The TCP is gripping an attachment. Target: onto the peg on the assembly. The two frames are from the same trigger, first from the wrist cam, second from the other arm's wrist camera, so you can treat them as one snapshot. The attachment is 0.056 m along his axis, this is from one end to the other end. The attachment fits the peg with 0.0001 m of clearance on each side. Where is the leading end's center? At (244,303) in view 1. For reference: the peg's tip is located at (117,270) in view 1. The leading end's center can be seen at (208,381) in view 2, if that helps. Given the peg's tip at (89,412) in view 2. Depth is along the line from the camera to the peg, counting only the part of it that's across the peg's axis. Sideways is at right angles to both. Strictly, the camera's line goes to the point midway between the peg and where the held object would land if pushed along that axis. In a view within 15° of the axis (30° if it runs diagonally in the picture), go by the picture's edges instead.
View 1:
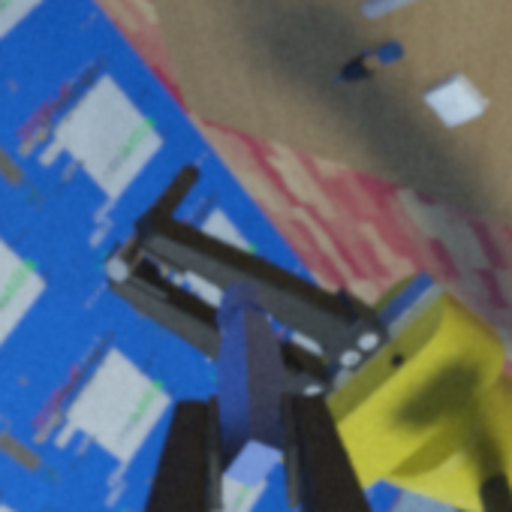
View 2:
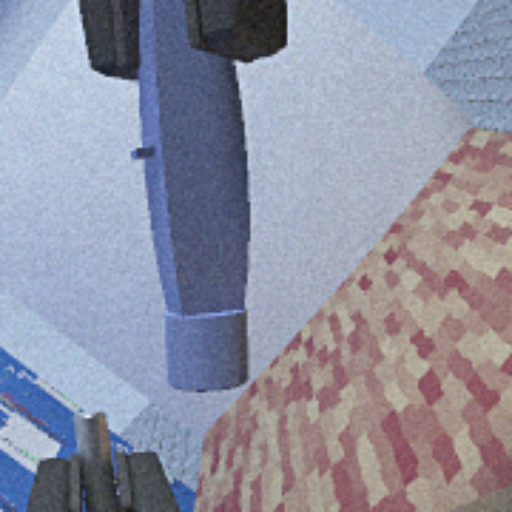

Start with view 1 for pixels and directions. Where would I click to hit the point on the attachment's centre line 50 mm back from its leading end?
(252,442)
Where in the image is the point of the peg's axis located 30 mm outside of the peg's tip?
(76,325)
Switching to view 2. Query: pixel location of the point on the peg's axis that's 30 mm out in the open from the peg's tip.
(66,250)
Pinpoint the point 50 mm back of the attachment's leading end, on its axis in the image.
(181,30)
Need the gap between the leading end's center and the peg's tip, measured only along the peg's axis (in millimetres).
5.5 mm
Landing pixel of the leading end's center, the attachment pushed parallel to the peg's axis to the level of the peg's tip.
(213,419)
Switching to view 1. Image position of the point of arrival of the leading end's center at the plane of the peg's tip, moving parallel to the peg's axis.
(247,293)
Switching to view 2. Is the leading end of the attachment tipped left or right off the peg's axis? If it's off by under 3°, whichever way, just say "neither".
Left
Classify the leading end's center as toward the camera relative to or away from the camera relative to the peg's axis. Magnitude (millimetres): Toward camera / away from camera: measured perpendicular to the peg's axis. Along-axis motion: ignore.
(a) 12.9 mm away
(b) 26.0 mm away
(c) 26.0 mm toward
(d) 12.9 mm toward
c
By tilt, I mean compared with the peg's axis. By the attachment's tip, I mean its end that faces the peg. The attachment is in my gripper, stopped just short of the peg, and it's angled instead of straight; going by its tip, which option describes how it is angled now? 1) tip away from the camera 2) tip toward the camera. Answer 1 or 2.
1
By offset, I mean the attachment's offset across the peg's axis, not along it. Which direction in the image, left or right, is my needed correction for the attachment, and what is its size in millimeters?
Left, 19.7 mm
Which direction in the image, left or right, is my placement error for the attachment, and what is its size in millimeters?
Right, 19.7 mm
